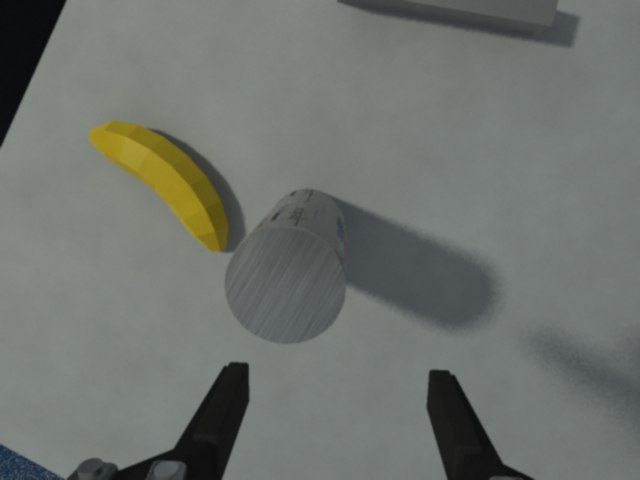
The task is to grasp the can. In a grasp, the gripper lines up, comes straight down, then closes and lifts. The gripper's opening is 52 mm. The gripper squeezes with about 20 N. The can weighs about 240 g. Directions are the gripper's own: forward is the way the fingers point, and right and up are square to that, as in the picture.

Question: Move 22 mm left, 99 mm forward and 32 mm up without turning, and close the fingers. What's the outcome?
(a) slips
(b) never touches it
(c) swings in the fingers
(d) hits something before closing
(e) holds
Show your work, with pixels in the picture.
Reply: Open fingertips: (241, 215) and (350, 218)
Their height above the table: 106 mm
Way in: clear.
The fingers overlap it by 28 mm from their tips.
They meet a corner or a slope.
That's too steep for friction to hold.
Answer: a

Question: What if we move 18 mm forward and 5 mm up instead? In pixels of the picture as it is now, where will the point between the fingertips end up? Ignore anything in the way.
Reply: (338, 342)

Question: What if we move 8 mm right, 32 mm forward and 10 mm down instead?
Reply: (361, 365)

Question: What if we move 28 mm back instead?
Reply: (336, 446)

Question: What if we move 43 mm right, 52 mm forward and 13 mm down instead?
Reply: (445, 352)

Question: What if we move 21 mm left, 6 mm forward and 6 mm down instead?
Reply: (268, 390)

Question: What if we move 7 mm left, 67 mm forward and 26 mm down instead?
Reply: (322, 360)

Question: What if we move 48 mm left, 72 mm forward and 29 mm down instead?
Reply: (232, 358)

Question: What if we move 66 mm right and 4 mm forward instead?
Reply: (562, 387)
